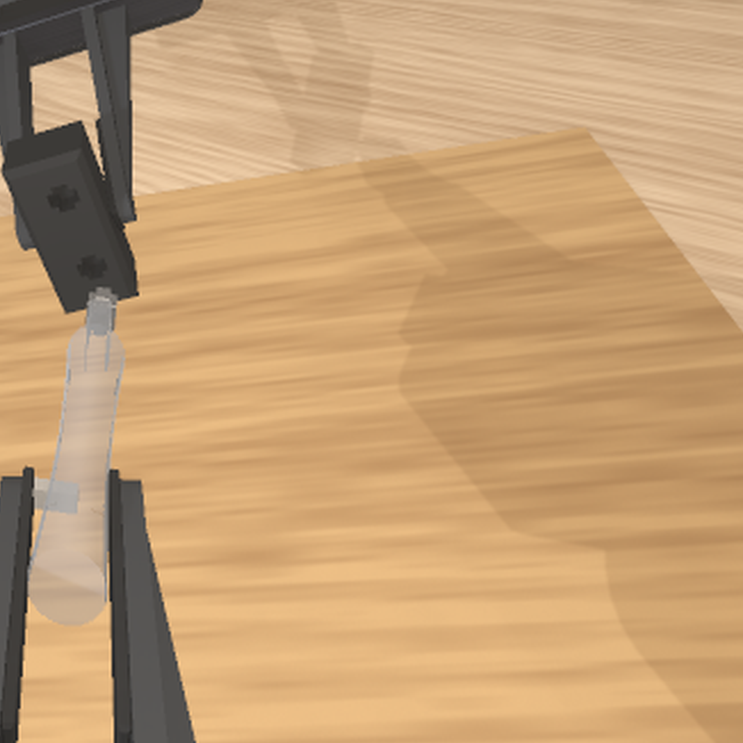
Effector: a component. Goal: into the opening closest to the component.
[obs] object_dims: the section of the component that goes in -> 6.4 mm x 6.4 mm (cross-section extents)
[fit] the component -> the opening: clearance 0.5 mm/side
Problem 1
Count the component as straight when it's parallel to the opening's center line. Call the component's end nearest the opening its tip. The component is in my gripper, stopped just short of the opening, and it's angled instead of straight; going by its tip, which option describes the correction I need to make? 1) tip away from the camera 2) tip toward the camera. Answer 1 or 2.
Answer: 2
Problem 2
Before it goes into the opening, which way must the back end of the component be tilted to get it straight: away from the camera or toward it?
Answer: The back end must be tilted 3.0° away from the camera.
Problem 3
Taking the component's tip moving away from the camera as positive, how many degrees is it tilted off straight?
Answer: 3.0°
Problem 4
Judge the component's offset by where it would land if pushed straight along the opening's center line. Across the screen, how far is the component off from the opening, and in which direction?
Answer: 2.5 mm to the right
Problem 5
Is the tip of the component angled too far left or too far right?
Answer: Too far right
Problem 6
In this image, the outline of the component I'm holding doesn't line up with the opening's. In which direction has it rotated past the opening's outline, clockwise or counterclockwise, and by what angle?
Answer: Clockwise, 19.9°.
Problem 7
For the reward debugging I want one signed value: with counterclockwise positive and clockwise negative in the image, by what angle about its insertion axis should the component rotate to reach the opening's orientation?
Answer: 19.9°
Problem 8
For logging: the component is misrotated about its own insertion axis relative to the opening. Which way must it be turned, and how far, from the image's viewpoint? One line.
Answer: counterclockwise 19.9 degrees
